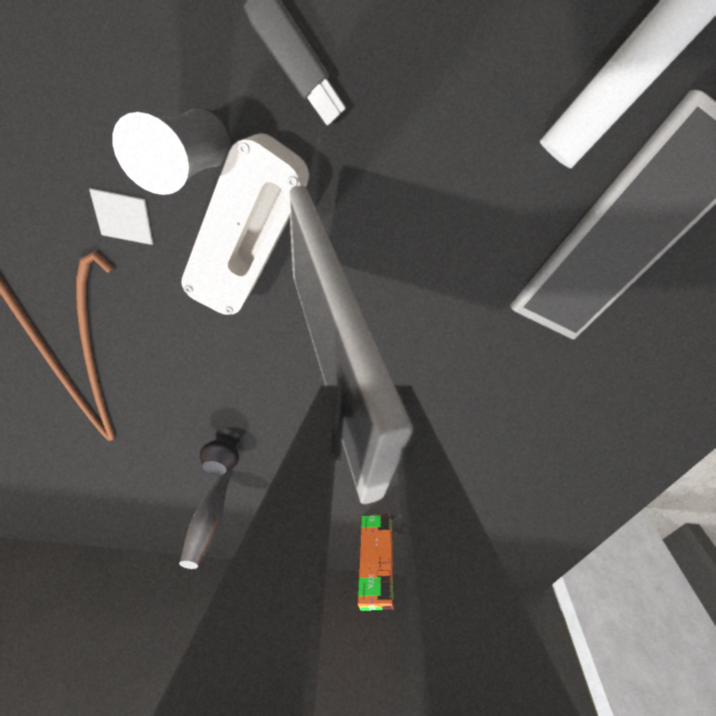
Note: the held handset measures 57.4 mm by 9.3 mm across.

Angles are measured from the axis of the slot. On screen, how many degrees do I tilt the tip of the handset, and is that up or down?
13.2°, down

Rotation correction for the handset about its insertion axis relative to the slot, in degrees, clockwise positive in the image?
+29.0

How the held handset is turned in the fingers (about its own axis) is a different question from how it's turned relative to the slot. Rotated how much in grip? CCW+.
-6.7°

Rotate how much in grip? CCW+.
+6.7°

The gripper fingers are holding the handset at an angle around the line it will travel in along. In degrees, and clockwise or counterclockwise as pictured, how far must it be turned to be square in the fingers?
6.7 degrees, counterclockwise

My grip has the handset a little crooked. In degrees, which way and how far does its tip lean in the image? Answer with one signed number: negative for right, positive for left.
19.8°

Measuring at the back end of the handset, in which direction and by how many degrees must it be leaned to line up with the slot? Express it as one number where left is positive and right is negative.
+19.8°

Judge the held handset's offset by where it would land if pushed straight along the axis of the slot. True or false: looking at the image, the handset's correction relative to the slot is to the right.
False

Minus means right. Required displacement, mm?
27.1 mm

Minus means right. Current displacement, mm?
-27.1 mm
